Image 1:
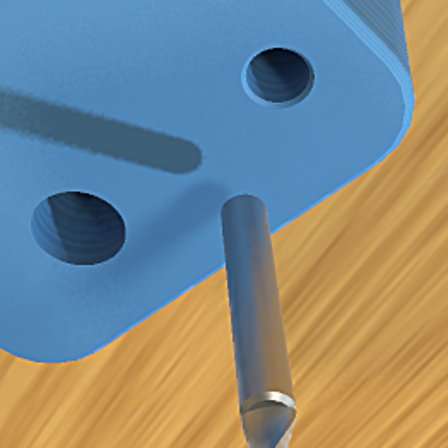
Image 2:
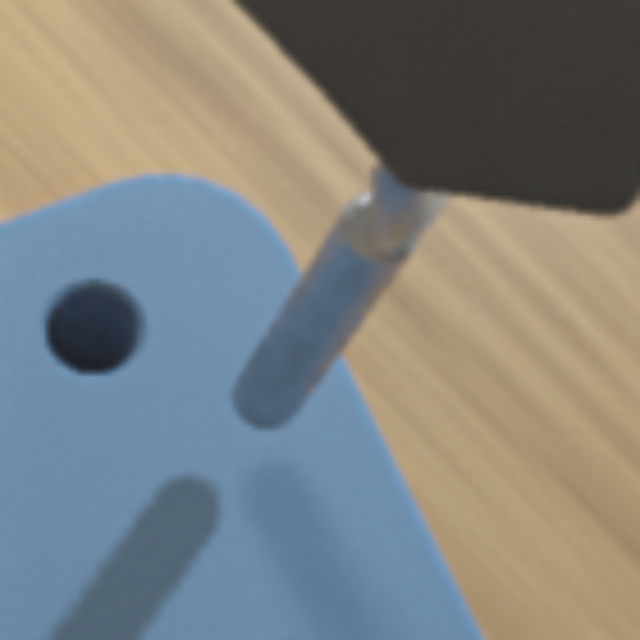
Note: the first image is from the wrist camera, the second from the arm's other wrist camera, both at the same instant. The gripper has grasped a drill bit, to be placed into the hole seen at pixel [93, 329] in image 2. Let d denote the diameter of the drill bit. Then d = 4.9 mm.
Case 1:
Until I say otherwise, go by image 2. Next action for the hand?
Swing the drill bit's rear end 6.3° down in the image, pivoting on its leading end. Move the drill bit 11.6 mm left and 5.6 mm up in the image. Then guide it straight in.

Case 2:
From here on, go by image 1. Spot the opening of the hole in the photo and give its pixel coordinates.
(277, 78)

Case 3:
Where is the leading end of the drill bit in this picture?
(243, 209)

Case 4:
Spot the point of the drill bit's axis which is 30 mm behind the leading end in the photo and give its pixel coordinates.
(270, 427)

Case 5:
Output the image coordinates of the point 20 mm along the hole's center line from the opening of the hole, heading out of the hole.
(274, 196)

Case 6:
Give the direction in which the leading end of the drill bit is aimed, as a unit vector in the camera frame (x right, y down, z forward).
[-0.03, -0.63, 0.77]

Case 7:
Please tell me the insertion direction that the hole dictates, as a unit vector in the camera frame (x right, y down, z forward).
[0.09, -0.63, 0.77]

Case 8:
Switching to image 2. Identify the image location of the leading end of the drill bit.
(264, 399)

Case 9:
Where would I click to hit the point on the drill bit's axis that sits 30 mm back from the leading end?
(391, 211)

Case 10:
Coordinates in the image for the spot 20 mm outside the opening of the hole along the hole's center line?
(140, 236)

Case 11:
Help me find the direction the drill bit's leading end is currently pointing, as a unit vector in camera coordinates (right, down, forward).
[-0.43, 0.49, 0.76]

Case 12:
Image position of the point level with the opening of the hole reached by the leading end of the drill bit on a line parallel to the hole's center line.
(245, 423)

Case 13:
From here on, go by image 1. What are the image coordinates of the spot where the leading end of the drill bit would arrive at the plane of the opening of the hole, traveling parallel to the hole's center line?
(245, 173)
